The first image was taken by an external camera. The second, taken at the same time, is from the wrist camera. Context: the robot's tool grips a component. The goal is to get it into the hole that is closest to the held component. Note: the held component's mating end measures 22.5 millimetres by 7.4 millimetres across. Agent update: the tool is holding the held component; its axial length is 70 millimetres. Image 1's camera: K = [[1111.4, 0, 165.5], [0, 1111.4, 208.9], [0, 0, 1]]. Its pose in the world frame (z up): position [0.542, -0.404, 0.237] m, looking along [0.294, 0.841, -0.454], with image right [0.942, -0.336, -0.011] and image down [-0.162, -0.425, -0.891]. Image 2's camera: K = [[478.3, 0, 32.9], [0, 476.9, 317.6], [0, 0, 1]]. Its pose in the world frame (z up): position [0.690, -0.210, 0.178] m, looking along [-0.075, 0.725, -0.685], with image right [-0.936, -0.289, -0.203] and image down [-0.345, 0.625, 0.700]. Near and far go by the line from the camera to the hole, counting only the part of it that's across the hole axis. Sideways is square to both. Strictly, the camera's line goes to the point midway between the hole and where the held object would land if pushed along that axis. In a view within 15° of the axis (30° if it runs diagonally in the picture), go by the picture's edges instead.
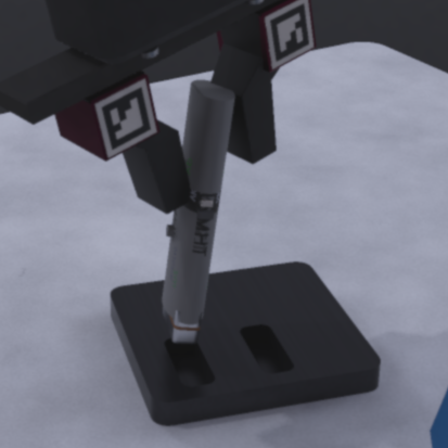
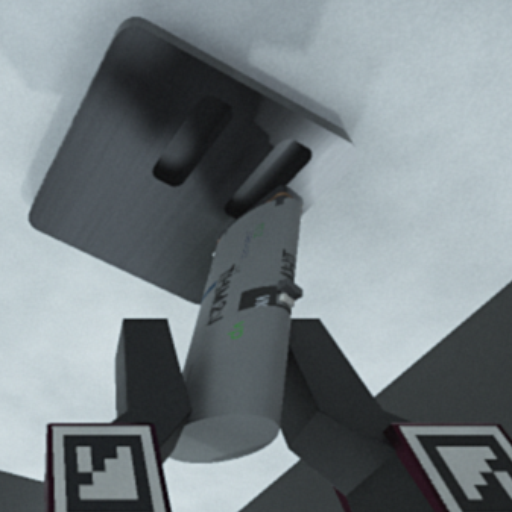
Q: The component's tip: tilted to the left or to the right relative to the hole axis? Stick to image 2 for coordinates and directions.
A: right
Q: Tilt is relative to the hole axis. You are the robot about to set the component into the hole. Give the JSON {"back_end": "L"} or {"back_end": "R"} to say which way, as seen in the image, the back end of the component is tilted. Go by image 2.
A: {"back_end": "L"}
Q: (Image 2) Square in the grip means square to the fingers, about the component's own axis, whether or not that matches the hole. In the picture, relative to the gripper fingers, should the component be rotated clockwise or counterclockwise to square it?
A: It should be rotated counterclockwise.
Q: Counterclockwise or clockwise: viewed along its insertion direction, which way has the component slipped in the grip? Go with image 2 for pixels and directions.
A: It has slipped clockwise in the grip.
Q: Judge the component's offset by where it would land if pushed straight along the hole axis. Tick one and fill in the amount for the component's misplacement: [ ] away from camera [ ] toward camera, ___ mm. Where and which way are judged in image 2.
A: Away from camera, 4.5 mm
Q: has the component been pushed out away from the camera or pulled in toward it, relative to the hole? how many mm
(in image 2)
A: pushed out away from the camera, 4.5 mm
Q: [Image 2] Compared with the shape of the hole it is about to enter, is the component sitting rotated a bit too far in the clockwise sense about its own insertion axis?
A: Yes
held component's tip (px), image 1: (179,327)
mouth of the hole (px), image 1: (189,360)
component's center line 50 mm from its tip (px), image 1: (202,160)
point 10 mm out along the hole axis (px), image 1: (188,330)
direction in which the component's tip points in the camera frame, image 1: [-0.12, 0.94, 0.30]
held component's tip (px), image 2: (258,217)
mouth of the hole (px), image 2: (265,183)
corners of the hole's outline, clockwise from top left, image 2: (285,135), (318,152), (248,225), (219,211)
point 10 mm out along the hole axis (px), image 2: (270,204)
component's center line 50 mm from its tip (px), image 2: (230,358)
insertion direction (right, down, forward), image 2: [0.20, -0.70, 0.68]
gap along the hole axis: 7.9 mm
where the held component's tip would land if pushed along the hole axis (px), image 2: (255,201)
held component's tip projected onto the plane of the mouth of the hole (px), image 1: (179,350)
